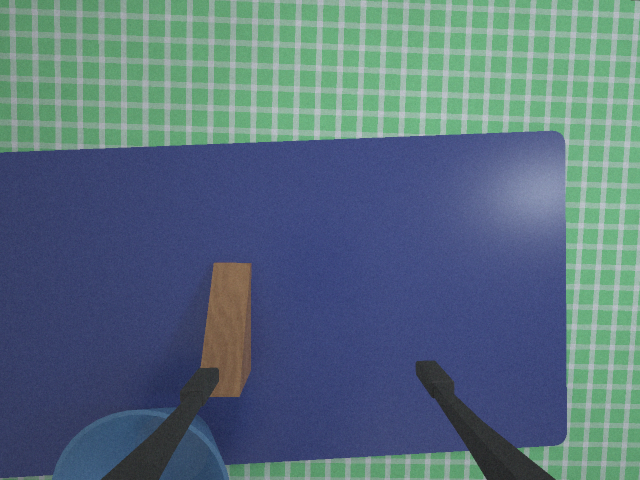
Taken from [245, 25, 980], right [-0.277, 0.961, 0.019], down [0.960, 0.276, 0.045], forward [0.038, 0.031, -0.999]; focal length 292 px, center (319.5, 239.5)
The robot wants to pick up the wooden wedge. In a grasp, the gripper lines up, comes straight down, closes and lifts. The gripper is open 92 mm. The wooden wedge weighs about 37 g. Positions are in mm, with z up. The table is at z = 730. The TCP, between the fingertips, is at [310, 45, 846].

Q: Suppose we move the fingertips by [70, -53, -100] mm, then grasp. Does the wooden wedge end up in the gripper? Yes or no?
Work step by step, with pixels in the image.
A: Open fingertips: [173, 376] and [287, 372]
Their height above the table: 16 mm
Way in: clear.
The fingers overlap it by 23 mm from their tips.
Width at the pads: 30 mm
Once gripped, the pads press on it head-on.
Weight: about 37 g
Center of mass: [228, 338], 29 mm horizontally from the middle of where it's gripped
The pads can hold that.
Answer: Yes

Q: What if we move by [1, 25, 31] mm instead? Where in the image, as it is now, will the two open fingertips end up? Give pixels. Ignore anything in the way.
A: [256, 439] and [508, 430]

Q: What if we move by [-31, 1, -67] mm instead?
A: [263, 284] and [395, 280]

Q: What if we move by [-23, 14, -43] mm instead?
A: [274, 309] and [423, 304]

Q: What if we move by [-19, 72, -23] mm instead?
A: [368, 355] and [534, 350]

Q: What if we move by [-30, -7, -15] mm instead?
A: [231, 300] and [408, 294]

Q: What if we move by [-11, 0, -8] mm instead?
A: [230, 344] and [416, 338]

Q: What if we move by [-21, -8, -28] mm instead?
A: [231, 309] and [395, 304]
